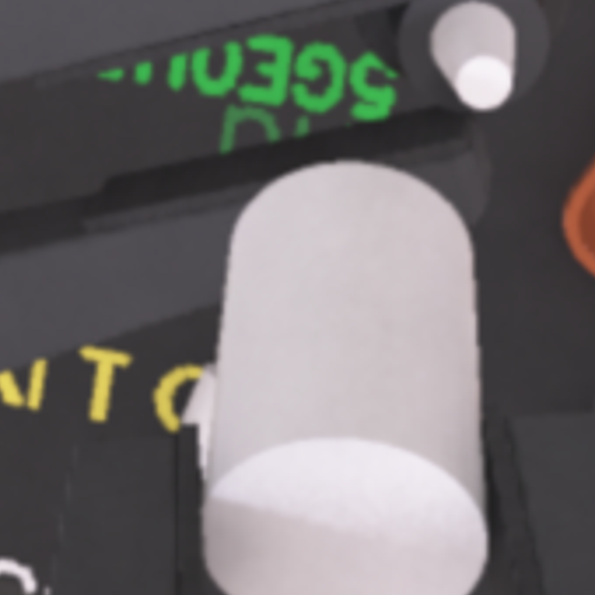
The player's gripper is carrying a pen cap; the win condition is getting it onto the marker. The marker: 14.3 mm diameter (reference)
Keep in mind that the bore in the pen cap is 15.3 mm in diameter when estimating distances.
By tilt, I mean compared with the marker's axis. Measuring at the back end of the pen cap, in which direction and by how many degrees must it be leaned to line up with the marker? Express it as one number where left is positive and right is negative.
-4°
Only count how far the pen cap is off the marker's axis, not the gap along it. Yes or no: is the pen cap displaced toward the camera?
No
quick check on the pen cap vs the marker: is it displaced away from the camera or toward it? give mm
away from the camera, 8.4 mm
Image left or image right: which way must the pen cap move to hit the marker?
Image right
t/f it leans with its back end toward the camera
false
